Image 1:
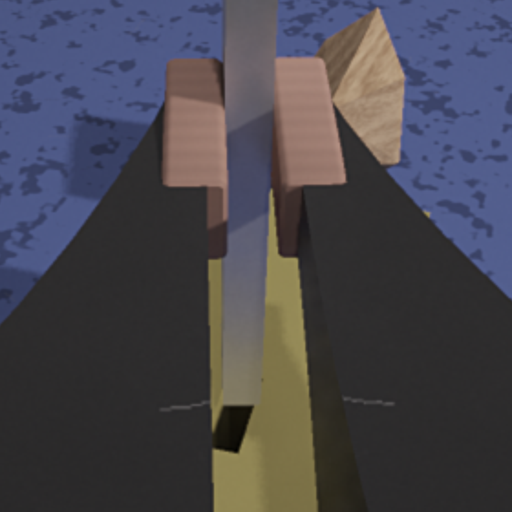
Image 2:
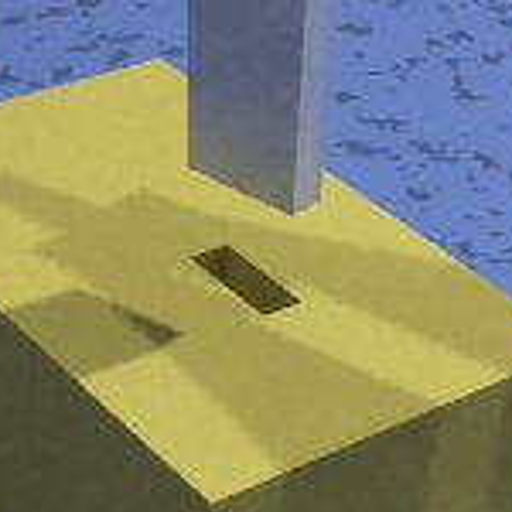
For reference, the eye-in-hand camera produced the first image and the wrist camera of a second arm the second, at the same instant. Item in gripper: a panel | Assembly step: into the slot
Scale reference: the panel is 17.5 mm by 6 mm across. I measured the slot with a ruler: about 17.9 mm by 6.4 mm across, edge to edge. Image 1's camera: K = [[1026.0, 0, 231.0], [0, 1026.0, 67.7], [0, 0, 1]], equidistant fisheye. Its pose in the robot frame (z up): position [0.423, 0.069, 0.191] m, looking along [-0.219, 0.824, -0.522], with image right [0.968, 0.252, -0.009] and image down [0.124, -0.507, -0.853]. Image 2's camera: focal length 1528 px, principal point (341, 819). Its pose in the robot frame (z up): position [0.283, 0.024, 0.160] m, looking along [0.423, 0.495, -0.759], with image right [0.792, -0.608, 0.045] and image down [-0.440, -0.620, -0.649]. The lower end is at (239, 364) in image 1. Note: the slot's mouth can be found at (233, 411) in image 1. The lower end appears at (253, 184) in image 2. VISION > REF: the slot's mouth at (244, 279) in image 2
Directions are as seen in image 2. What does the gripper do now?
Swing the panel's upper end 2° to the left, pivoting on its lower end. Twist it 16° clockwise, as seen from its upper end. Move the panel 1.2 mm to the left and 0.6 mm nearer to the camera. Then push it straight in.
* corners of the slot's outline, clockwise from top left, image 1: (228, 372), (263, 378), (238, 454), (202, 446)
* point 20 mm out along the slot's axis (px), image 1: (232, 334)
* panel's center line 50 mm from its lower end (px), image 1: (245, 123)
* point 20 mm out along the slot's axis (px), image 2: (244, 134)
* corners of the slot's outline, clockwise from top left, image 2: (188, 257), (226, 244), (302, 302), (263, 316)
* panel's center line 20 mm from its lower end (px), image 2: (259, 25)
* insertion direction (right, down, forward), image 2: [-0.04, 0.65, 0.76]
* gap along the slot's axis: 13.2 mm
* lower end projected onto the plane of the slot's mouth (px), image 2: (253, 277)
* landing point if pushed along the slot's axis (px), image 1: (240, 414)
